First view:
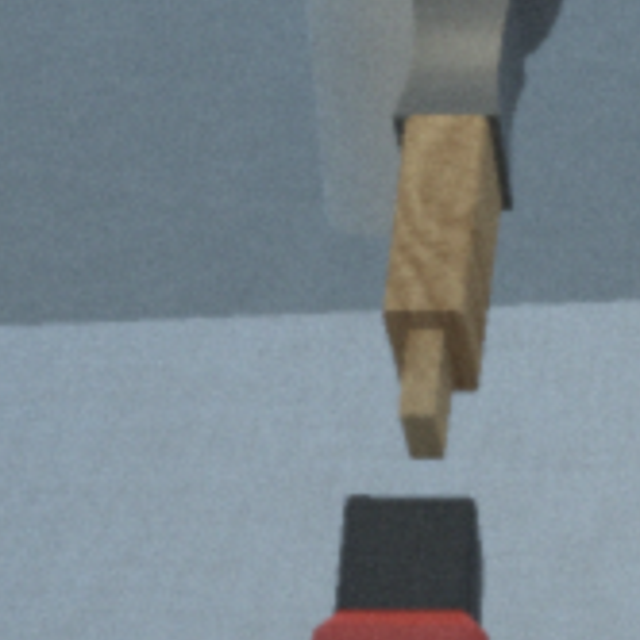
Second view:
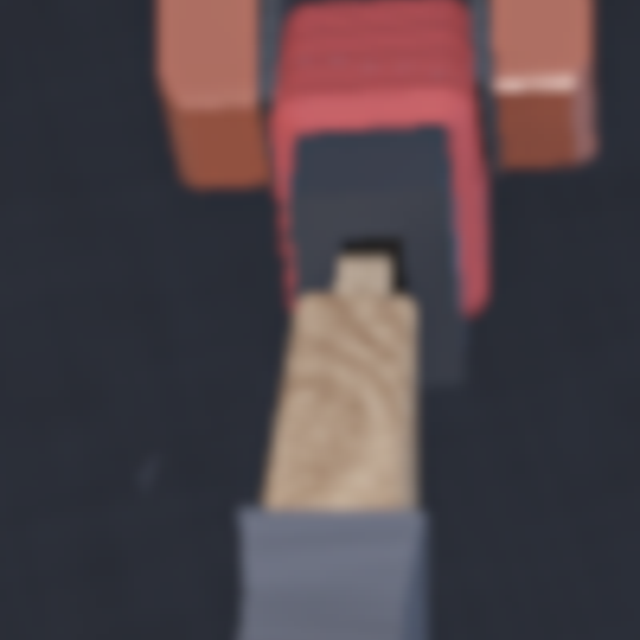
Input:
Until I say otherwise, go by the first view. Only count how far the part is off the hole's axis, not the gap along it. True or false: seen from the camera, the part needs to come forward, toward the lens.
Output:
False

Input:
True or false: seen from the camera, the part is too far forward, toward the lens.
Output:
True

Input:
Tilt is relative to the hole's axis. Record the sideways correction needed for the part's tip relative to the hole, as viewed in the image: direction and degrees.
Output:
Right, 2°

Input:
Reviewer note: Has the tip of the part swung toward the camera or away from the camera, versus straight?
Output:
The tip has swung 4° toward the camera.

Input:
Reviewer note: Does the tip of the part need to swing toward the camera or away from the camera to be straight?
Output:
The tip needs to swing 4° away from the camera.
